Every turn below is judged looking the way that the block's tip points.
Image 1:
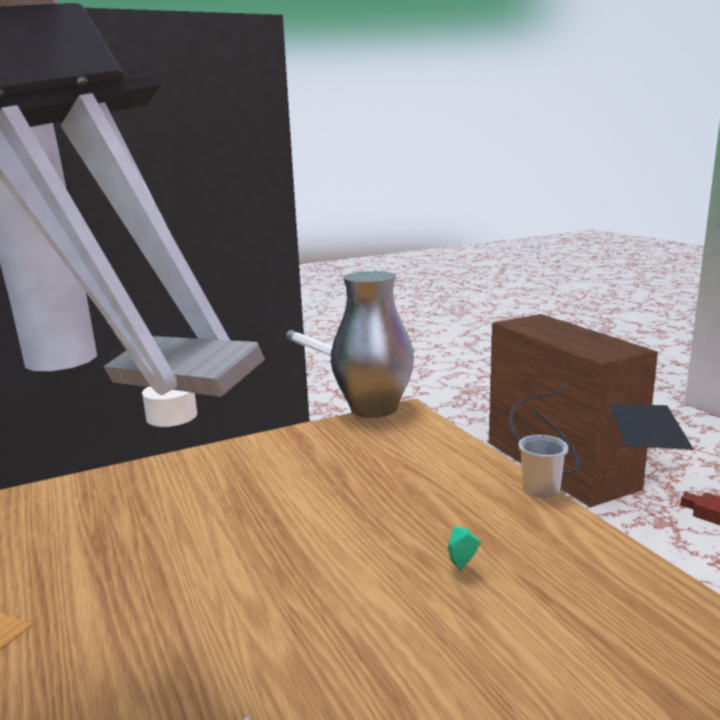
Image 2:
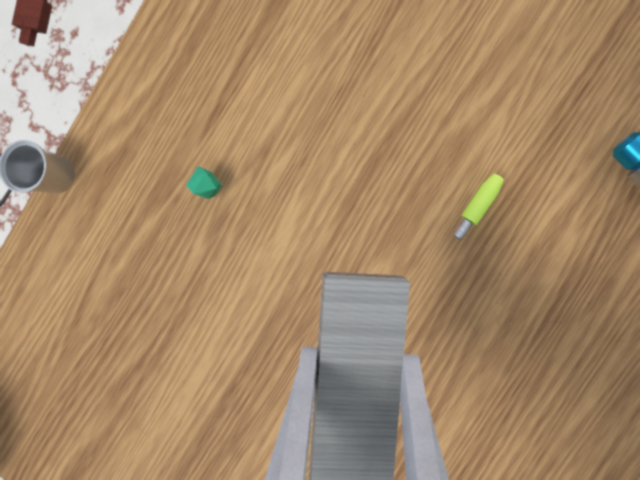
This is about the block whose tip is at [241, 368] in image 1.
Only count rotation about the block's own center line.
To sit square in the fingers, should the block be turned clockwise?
No

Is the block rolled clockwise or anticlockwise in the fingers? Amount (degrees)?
Clockwise, 8°
